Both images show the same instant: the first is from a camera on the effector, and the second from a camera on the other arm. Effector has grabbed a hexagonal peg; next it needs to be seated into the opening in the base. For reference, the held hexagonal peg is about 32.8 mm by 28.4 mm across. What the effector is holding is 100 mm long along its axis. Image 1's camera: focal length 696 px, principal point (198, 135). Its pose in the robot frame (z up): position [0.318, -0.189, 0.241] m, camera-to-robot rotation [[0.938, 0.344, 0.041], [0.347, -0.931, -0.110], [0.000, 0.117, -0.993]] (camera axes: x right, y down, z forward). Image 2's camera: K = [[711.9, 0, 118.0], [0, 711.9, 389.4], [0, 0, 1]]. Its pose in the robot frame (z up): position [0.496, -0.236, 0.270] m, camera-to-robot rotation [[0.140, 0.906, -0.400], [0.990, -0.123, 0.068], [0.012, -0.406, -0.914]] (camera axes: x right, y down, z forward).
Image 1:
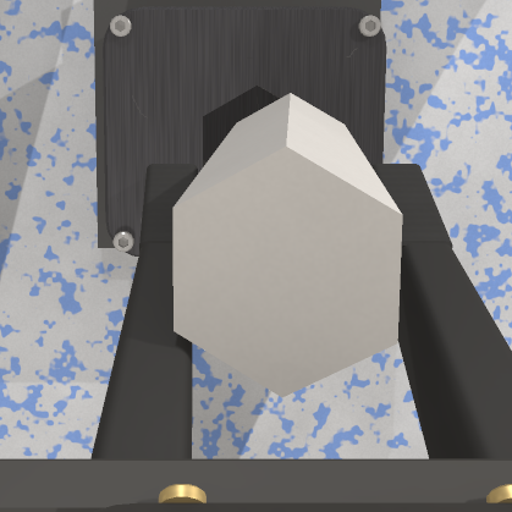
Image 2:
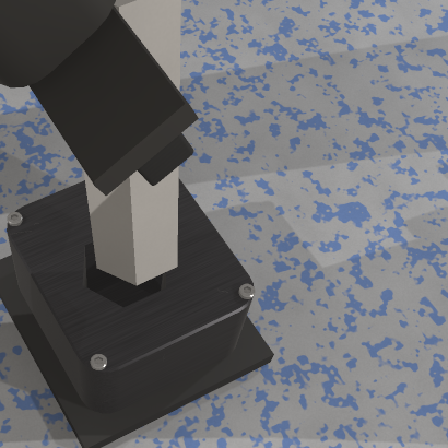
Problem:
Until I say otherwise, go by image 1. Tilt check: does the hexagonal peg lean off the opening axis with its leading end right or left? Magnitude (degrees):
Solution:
8 degrees right
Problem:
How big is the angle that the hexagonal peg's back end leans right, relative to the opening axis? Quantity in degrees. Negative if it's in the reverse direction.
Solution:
-8
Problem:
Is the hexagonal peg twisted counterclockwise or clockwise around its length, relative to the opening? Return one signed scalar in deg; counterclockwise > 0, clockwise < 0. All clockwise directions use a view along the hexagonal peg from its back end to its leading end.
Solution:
0
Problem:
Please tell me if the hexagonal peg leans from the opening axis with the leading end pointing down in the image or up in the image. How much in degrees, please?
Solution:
1 degree up
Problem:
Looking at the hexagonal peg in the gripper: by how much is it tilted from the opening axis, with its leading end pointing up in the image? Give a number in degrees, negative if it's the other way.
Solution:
1
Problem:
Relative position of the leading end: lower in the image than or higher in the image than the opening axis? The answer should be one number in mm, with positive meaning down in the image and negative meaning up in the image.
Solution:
-0.8
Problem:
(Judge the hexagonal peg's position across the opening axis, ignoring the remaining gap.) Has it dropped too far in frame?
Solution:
No
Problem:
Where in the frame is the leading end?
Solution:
(289, 154)
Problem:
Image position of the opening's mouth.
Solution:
(256, 147)
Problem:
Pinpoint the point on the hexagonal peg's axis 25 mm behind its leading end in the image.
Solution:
(288, 170)
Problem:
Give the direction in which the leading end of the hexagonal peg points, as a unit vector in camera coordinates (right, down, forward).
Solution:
[0.14, -0.13, 0.98]
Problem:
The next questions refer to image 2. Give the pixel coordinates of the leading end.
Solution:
(137, 249)
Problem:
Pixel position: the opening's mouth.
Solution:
(124, 266)
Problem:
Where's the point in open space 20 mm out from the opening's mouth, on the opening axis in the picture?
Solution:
(126, 235)
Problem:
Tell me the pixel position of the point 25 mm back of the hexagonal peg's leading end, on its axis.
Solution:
(134, 198)
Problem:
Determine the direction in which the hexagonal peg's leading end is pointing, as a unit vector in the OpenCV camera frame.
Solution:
[0.06, 0.51, 0.86]
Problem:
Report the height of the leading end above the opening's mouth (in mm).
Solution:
19.4
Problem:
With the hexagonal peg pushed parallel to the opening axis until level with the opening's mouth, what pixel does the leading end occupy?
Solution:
(135, 279)
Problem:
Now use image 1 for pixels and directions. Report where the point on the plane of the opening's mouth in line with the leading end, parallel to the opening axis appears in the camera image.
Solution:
(280, 144)
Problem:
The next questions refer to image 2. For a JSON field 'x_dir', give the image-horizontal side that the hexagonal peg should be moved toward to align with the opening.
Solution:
left
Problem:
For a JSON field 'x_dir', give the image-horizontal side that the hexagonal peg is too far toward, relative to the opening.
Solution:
right
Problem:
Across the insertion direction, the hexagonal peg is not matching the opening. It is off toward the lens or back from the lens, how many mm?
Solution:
Toward the lens, 5.6 mm.
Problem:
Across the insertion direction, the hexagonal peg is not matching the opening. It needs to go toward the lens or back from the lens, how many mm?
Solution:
Back from the lens, 5.6 mm.
